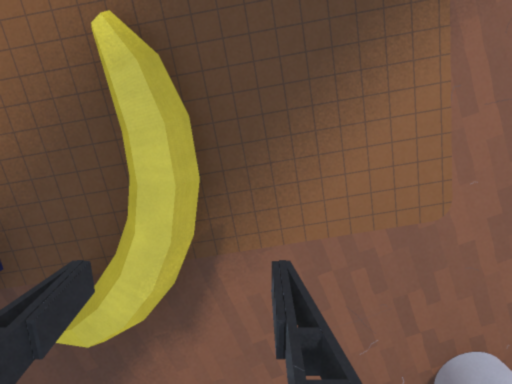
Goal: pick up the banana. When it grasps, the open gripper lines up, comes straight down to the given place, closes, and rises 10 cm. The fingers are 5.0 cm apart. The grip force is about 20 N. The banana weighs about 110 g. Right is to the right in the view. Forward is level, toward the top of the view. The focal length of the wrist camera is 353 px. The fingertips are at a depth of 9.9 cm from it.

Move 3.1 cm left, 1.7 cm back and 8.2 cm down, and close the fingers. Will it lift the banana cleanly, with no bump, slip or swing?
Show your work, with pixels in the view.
Open fingertips: [107, 222] and [203, 222]
Their height above the table: 1.1 cm
Way in: clear.
The fingers overlap it by 1.8 cm from their tips.
Width at the pads: 3.7 cm
Once gripped, the pads press on it about 15° from head-on.
Weight: about 110 g
Center of mass: [139, 220], 1.2 cm horizontally from the middle of where it's gripped
The pads can hold that.
Answer: Yes.

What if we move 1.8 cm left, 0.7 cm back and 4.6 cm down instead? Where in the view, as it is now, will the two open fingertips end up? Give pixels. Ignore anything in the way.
[101, 233] and [223, 233]

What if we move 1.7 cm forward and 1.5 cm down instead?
[107, 201] and [270, 201]
